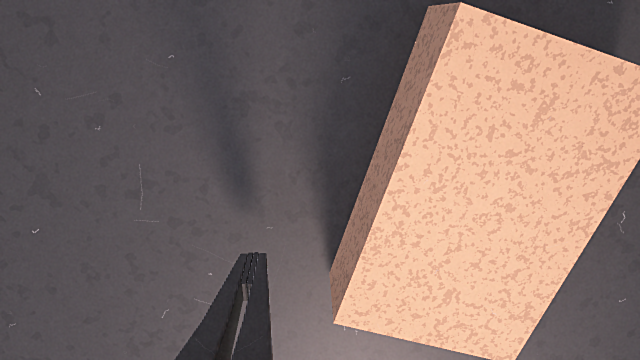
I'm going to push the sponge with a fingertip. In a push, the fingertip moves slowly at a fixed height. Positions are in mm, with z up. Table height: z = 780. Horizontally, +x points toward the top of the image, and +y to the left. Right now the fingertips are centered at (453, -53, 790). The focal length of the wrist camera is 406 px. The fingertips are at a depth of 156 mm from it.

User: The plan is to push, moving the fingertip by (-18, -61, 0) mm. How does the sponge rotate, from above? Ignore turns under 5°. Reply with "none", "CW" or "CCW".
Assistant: CCW

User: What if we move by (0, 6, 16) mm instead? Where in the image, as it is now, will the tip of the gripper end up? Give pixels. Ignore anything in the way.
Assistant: (231, 287)

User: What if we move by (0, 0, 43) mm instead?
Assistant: (235, 343)

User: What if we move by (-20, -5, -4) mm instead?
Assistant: (271, 296)

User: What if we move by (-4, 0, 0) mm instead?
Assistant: (254, 269)
